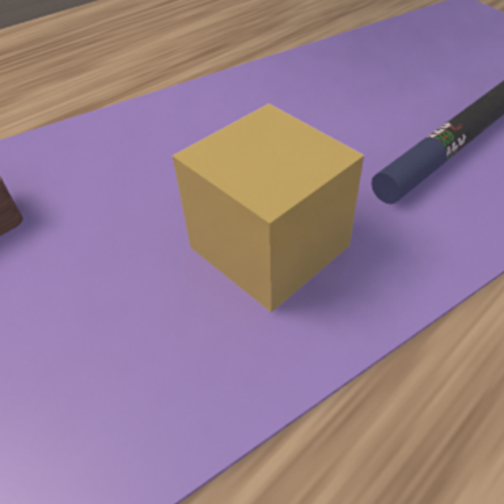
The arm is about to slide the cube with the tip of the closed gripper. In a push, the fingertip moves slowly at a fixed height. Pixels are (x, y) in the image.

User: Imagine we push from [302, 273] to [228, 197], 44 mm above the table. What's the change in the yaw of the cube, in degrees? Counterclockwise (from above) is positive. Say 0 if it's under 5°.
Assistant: -42
